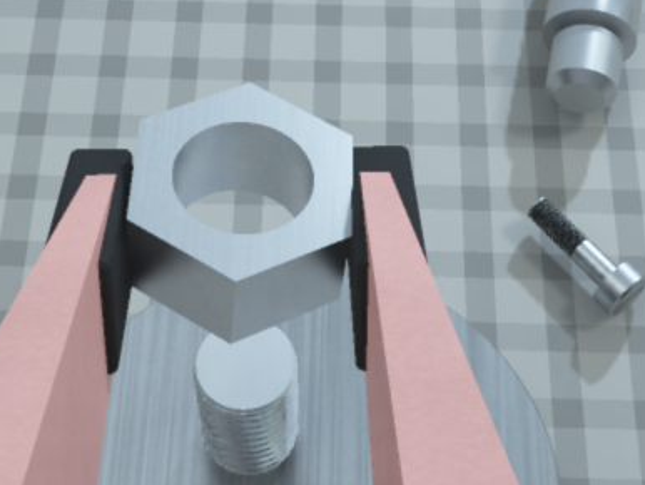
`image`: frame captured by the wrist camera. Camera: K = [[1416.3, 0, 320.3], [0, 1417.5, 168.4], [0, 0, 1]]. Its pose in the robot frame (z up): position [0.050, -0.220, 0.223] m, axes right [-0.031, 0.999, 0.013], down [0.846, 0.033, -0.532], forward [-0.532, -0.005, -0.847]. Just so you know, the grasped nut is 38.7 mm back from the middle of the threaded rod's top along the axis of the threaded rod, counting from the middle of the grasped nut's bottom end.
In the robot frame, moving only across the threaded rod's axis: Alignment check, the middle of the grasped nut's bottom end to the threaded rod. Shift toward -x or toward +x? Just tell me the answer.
-x

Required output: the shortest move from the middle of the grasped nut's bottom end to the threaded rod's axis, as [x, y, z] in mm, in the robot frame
[-1.2, -0.4, 0.0]

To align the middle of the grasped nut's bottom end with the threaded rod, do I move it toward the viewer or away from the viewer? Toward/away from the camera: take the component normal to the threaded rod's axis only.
Away

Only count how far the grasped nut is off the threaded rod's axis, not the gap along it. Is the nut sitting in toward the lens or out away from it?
in

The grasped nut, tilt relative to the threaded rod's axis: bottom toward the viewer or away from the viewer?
Toward

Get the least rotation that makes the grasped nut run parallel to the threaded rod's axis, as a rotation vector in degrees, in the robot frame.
[5, 6, 0]

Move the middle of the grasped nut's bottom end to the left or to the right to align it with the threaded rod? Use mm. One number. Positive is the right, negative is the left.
0

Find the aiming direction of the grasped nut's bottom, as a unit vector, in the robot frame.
[0.11, -0.08, -0.99]
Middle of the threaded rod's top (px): (244, 363)
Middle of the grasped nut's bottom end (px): (237, 243)
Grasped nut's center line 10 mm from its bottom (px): (241, 195)
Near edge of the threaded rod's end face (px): (248, 409)
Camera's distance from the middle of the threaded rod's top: 21.2 cm
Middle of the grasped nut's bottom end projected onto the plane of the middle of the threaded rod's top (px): (247, 371)
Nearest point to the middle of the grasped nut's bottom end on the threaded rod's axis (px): (234, 234)
